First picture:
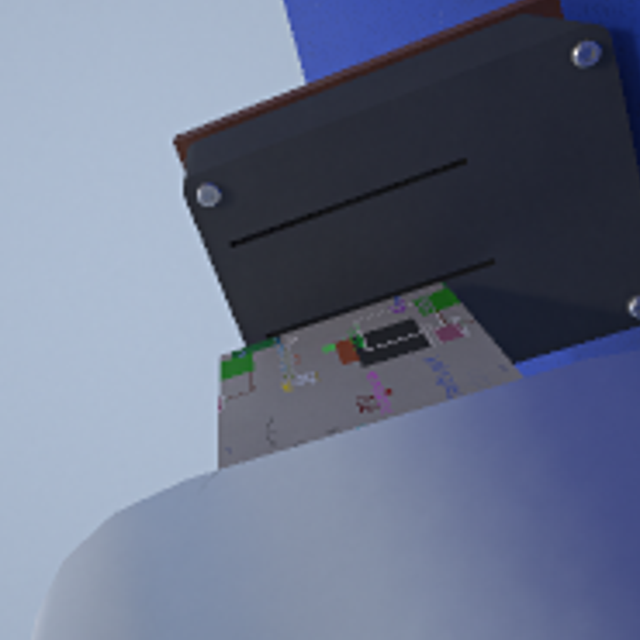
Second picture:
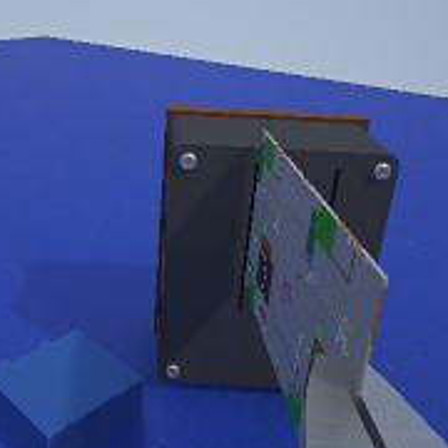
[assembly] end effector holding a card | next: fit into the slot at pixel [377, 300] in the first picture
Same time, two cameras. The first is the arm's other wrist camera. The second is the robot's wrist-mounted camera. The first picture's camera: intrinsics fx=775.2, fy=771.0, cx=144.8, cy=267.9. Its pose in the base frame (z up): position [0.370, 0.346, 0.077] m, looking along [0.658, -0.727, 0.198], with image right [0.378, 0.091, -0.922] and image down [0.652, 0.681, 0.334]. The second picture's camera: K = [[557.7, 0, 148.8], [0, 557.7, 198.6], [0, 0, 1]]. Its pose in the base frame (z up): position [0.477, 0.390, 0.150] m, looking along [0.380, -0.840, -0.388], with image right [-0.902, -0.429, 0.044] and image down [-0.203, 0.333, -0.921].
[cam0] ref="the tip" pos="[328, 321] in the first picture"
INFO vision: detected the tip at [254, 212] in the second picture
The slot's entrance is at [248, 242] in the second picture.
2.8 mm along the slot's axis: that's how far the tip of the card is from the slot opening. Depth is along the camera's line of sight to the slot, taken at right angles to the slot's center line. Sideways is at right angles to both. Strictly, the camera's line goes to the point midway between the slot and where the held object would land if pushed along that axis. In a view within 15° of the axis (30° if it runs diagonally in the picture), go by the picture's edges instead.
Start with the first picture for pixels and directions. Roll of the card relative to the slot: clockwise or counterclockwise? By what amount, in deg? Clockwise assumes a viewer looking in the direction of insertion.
0 degrees
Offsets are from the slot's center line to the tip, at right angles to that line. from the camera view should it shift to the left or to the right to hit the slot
to the right
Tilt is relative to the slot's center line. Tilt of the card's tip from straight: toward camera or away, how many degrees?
Away, 4°
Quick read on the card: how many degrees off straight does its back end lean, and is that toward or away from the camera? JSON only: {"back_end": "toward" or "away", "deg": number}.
{"back_end": "toward", "deg": 4}
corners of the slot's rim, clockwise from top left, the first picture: [268, 333], [490, 259], [492, 265], [270, 338]
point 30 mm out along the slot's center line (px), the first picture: [408, 360]
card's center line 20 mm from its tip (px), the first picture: [340, 356]
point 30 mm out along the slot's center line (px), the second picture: [262, 290]
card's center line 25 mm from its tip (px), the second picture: [273, 248]
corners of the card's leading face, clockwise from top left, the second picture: [262, 134], [265, 134], [247, 281], [244, 281]
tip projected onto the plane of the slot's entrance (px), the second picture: [253, 208]
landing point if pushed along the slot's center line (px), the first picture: [326, 316]
